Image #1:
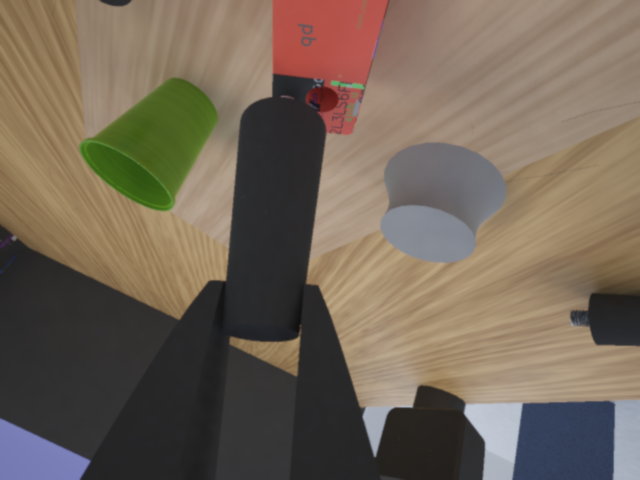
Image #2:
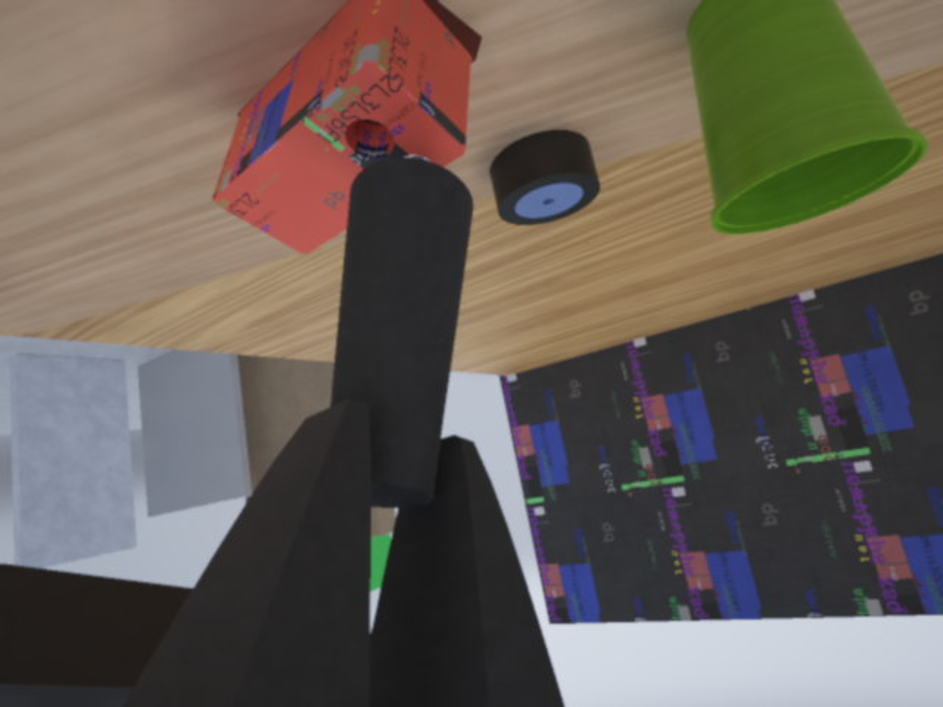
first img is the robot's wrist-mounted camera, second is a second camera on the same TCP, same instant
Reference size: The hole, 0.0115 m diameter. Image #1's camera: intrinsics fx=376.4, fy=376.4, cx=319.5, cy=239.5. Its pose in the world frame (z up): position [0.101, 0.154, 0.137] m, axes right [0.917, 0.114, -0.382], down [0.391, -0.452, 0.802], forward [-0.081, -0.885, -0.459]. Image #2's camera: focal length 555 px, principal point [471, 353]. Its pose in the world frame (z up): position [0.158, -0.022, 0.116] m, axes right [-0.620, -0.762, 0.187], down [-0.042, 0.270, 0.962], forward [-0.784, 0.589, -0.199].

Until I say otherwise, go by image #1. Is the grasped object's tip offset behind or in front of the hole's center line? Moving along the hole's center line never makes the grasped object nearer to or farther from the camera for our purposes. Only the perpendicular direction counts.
behind
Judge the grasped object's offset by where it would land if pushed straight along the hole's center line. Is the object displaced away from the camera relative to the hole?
Yes
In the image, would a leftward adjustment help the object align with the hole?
No
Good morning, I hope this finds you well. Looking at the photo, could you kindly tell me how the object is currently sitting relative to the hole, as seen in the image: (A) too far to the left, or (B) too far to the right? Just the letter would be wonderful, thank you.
A
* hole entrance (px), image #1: [322, 99]
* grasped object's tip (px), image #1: [286, 106]
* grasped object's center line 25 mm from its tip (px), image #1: [279, 162]
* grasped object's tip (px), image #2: [416, 169]
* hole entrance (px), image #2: [369, 139]
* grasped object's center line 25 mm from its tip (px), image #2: [406, 250]
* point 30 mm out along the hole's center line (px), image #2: [352, 240]
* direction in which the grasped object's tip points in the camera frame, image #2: [0.04, -0.89, 0.46]
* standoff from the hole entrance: 0.0016 m
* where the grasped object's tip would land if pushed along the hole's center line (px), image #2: [416, 164]
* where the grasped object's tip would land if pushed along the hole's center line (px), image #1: [286, 102]
